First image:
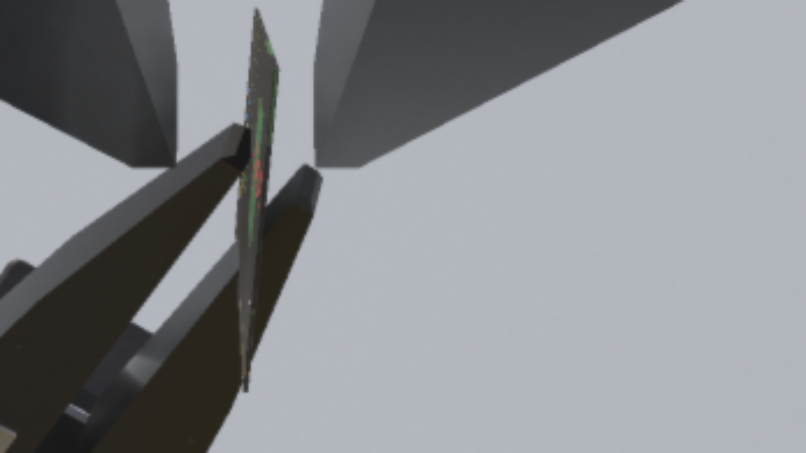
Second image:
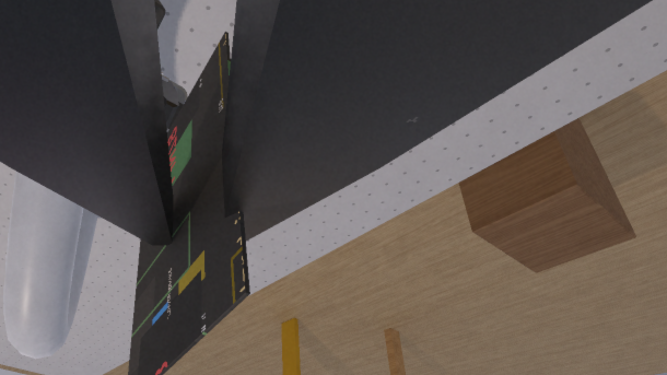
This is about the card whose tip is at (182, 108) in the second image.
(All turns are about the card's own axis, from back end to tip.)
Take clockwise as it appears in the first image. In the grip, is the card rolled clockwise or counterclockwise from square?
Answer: counterclockwise
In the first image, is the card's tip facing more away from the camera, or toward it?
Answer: toward
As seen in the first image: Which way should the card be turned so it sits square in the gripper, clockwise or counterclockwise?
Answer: clockwise
